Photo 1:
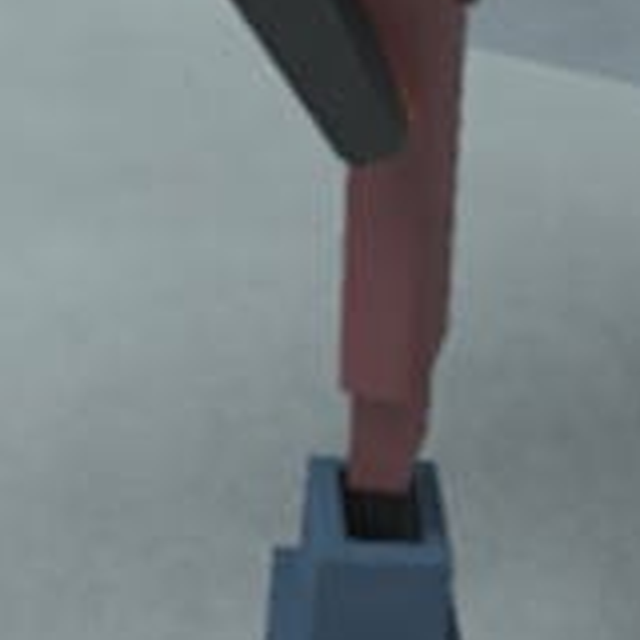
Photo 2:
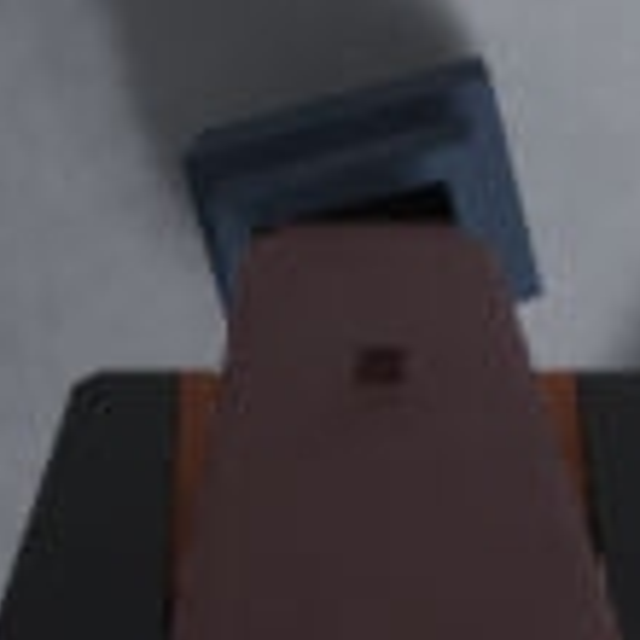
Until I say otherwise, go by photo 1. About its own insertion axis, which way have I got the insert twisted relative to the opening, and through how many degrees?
Clockwise, through 15 degrees.
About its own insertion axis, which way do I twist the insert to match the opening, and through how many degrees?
Counterclockwise, through 15 degrees.
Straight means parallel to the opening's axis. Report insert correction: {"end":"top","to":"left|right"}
{"end":"top","to":"right"}
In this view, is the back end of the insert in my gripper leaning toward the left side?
Yes
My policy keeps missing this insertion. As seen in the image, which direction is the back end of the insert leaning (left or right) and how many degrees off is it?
Left, 3 degrees
